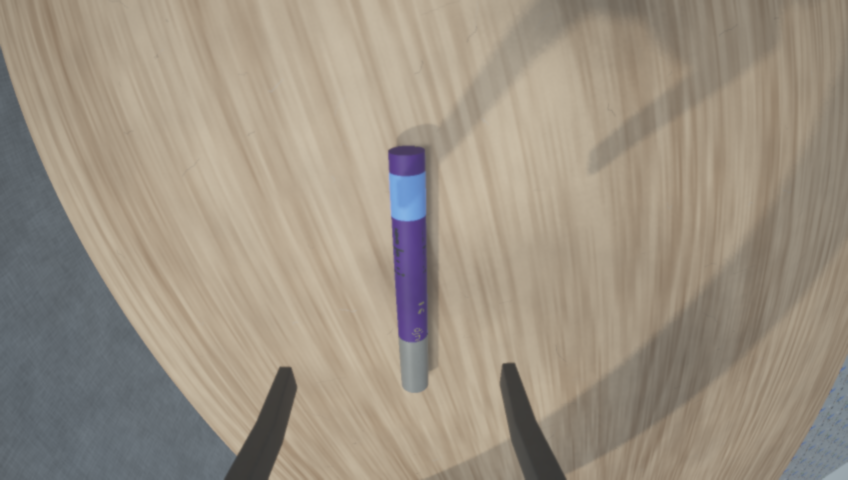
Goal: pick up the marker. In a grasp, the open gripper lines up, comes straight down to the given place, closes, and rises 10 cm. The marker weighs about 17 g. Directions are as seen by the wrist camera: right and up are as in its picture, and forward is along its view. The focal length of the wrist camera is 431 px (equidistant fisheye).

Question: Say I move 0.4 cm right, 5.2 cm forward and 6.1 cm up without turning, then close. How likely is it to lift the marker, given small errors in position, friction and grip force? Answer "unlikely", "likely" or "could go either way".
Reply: likely

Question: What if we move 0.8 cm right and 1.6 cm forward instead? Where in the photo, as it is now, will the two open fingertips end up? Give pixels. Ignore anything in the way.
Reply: (327, 366) and (514, 361)
